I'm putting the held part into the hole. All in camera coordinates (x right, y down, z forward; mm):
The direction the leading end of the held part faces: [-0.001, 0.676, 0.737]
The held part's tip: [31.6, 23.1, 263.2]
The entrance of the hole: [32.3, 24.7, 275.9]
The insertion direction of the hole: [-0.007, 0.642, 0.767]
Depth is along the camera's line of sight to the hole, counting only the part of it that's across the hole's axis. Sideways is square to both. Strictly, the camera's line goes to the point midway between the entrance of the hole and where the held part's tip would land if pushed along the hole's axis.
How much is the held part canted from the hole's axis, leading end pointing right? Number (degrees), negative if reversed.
1
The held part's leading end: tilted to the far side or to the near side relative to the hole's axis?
near side
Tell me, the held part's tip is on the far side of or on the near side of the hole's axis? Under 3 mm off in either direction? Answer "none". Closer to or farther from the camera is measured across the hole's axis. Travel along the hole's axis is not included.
near side
